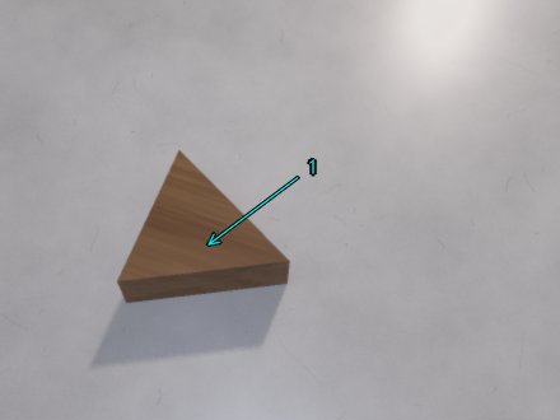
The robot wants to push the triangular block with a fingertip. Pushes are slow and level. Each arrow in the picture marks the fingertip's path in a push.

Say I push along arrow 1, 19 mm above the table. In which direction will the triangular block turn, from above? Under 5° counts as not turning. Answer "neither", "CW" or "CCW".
CW
